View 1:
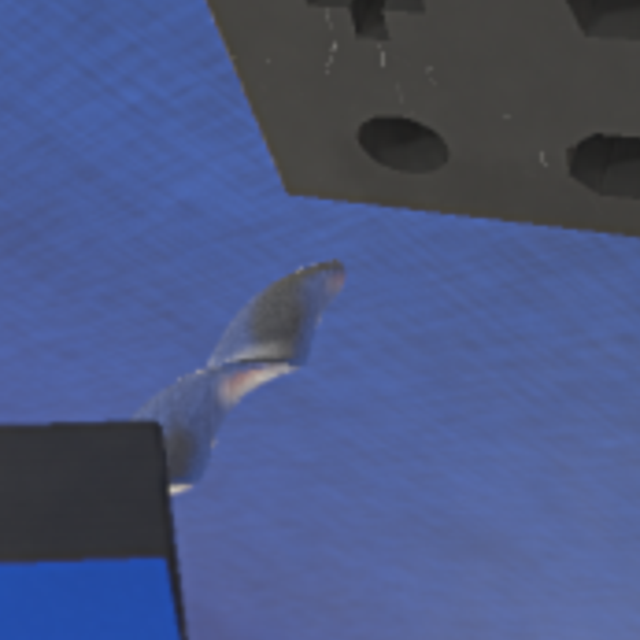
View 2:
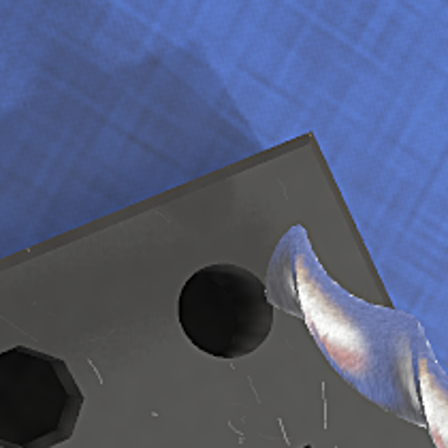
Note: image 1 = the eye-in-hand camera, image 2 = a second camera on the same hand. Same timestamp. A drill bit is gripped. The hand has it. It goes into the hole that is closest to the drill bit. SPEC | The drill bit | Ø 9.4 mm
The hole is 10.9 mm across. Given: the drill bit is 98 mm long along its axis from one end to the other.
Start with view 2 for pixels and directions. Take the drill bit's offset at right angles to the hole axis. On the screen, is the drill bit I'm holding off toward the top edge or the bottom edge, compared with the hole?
top

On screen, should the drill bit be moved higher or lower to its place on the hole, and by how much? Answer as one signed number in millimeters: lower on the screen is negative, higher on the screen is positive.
-4.2 mm

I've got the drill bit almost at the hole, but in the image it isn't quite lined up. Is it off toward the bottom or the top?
top

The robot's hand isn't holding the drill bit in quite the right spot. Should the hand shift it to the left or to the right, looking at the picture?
It should shift it to the left.

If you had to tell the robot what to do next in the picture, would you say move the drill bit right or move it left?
I'd say move it left.

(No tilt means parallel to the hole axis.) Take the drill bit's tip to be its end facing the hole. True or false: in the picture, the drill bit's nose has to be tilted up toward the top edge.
False

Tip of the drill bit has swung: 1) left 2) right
1
